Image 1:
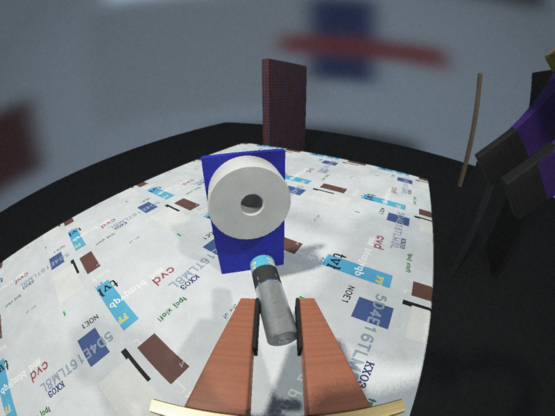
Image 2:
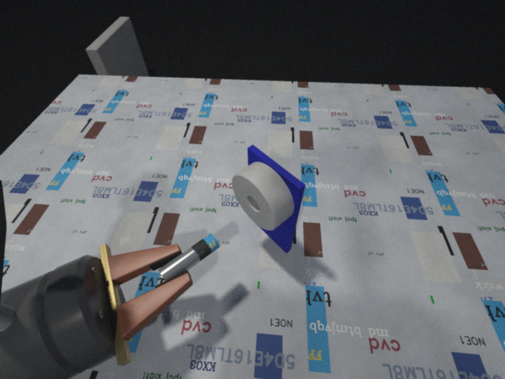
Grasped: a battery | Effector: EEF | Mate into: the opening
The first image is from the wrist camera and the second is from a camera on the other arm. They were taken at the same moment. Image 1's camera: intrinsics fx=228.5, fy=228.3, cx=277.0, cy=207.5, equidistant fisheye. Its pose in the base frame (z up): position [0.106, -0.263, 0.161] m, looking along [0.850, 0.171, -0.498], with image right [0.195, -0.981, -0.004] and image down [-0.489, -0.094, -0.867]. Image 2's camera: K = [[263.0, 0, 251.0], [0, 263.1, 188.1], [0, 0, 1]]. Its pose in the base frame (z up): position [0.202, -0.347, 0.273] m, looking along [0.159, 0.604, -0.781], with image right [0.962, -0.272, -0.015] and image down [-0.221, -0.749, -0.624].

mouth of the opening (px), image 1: (252, 205)
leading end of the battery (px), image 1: (262, 263)
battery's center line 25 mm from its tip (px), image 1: (271, 296)
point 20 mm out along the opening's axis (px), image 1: (256, 220)
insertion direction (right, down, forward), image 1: [-0.24, -0.48, 0.84]
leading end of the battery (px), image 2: (215, 240)
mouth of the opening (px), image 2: (253, 203)
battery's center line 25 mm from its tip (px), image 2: (190, 257)
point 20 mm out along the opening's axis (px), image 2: (235, 216)
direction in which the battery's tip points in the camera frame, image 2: [0.76, -0.51, 0.40]
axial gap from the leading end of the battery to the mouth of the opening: 42.3 mm
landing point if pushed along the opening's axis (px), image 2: (252, 212)
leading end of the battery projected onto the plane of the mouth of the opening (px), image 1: (251, 224)
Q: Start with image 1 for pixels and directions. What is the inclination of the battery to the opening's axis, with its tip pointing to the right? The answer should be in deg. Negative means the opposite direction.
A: 1
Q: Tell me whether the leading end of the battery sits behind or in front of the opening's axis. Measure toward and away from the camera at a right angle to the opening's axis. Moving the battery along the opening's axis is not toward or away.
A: behind
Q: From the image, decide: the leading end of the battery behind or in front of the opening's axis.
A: behind
